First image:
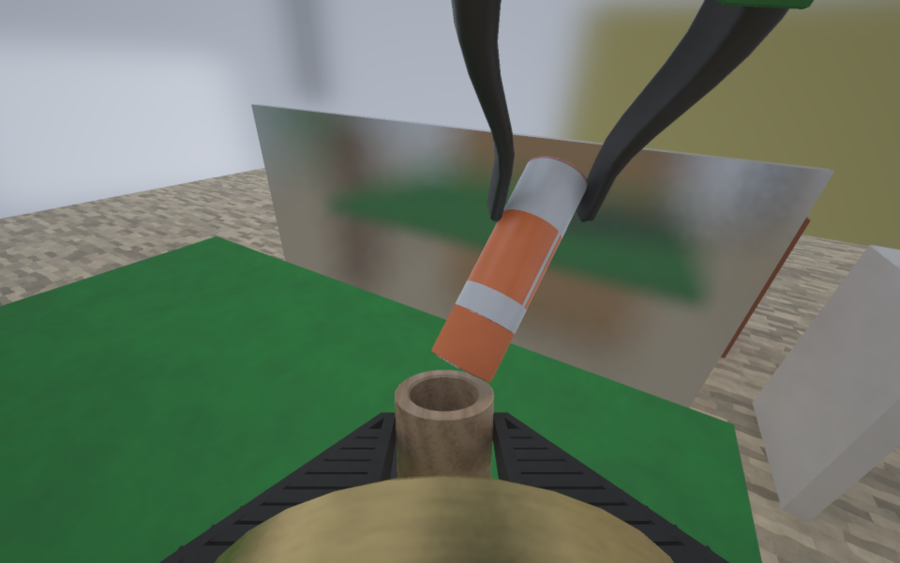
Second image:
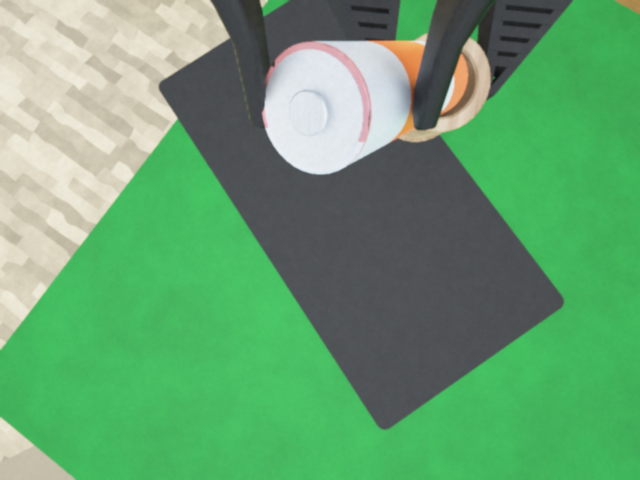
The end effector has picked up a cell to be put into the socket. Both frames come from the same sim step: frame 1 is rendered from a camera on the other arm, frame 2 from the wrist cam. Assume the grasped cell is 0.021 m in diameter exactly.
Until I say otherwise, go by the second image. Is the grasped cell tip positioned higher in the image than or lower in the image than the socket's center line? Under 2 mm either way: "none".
none
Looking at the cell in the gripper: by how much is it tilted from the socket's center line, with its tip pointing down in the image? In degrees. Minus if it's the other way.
-13
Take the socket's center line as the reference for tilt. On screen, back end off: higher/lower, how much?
Lower, 13°
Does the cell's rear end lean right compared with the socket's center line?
No
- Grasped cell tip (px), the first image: (460, 366)
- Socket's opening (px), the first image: (444, 390)
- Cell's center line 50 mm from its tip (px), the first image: (530, 228)
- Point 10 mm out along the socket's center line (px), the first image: (444, 361)
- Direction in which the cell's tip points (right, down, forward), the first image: [-0.46, 0.88, -0.09]
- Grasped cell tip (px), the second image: (431, 79)
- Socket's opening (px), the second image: (442, 81)
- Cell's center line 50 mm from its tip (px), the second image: (361, 98)
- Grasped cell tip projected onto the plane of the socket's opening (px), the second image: (425, 84)
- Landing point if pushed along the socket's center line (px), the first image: (460, 388)
